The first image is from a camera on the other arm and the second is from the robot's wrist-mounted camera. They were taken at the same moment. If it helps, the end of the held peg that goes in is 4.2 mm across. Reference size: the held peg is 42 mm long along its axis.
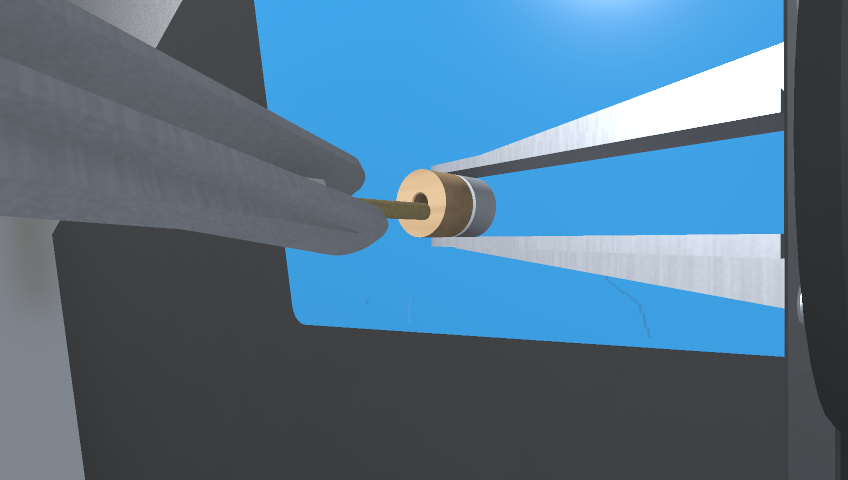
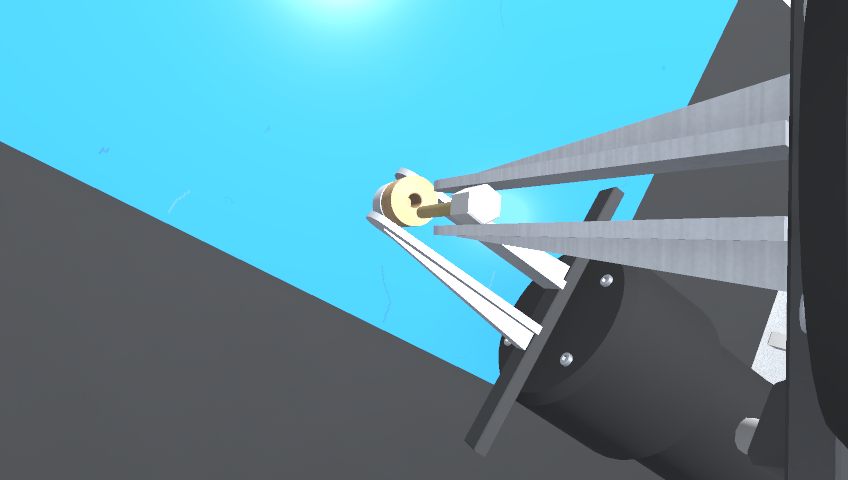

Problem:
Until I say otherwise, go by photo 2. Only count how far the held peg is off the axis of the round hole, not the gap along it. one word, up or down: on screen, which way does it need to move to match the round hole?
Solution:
up
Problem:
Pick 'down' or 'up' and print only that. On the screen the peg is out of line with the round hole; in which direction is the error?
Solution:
down
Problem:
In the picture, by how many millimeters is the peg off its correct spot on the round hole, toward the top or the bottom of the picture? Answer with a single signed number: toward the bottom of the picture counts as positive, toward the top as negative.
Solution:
+4.4 mm
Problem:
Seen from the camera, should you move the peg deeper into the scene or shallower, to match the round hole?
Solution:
Shallower
